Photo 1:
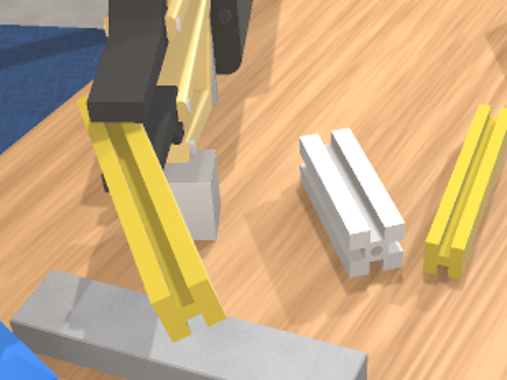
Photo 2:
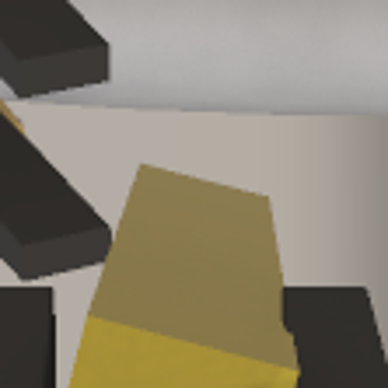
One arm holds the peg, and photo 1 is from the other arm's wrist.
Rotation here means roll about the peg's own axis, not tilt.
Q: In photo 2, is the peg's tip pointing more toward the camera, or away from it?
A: Away
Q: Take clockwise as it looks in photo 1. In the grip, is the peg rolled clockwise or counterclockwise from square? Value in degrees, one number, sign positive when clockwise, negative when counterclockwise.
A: -14
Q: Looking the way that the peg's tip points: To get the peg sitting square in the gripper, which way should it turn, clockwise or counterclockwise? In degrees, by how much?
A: Counterclockwise, 14°
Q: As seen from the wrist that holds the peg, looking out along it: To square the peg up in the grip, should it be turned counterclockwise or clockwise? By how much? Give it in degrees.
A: Counterclockwise, 14°
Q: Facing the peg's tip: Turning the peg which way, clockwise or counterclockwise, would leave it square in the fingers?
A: Clockwise
